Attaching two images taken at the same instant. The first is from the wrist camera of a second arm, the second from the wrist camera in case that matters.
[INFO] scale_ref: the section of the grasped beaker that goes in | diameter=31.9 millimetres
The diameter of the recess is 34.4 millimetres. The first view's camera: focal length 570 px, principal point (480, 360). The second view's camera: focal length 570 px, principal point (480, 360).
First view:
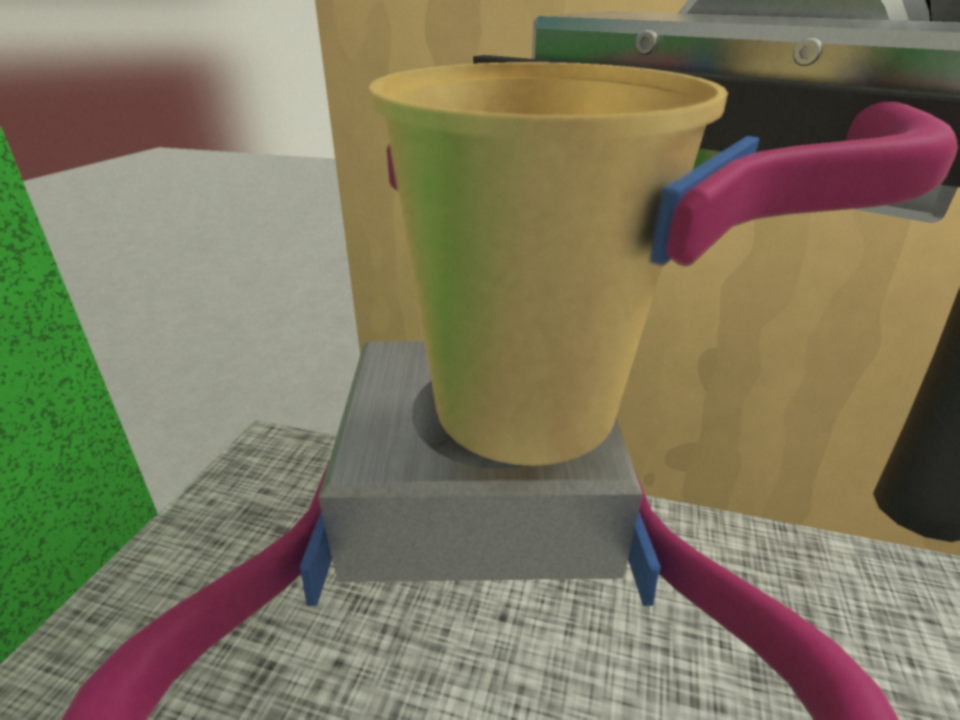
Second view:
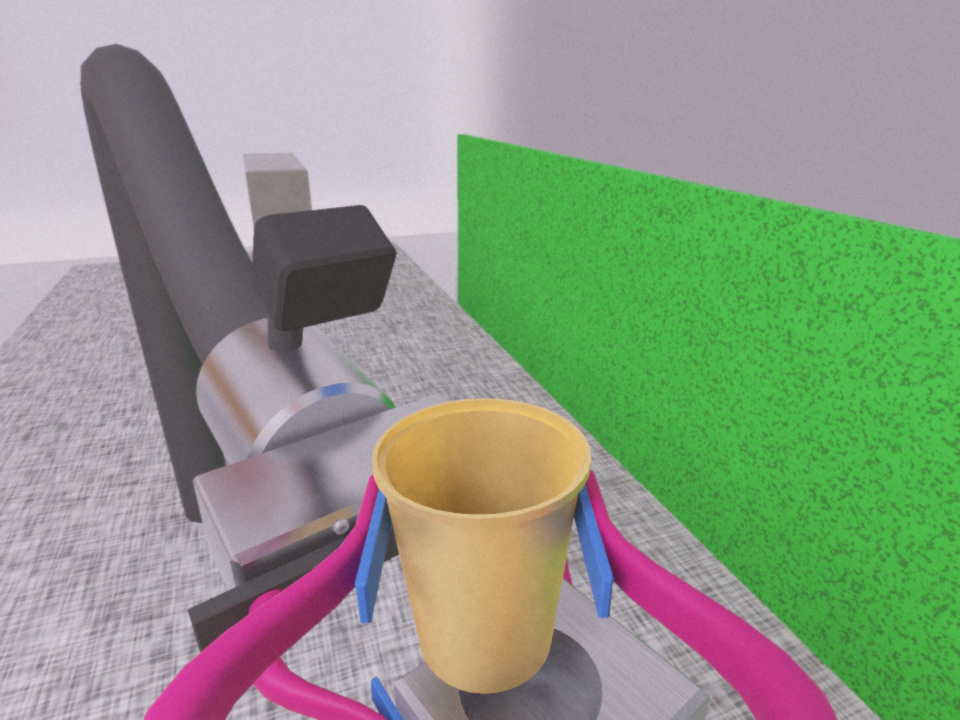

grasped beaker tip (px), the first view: (525, 402)
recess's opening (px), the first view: (495, 409)
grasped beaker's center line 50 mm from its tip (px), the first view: (542, 101)
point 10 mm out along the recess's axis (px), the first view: (496, 369)
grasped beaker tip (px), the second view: (485, 632)
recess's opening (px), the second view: (529, 681)
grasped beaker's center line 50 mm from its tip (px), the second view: (481, 457)
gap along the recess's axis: 10.1 mm
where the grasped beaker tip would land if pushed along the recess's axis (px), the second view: (485, 661)
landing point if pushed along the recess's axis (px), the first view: (522, 444)
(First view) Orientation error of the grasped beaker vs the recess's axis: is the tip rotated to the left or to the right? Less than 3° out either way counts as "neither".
neither
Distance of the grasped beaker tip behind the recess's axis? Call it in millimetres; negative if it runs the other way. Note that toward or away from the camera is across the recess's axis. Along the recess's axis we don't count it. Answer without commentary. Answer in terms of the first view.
-10.4
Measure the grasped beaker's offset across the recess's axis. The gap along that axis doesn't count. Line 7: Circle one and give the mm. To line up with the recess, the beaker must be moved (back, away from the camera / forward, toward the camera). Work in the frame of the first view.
Back, away from the camera, 10.4 mm
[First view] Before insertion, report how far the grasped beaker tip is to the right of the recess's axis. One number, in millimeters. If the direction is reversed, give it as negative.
5.6
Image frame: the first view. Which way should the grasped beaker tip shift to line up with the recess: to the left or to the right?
left
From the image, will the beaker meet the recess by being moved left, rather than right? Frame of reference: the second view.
No
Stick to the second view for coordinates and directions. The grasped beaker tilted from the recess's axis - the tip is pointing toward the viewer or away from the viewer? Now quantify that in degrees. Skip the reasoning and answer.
0°
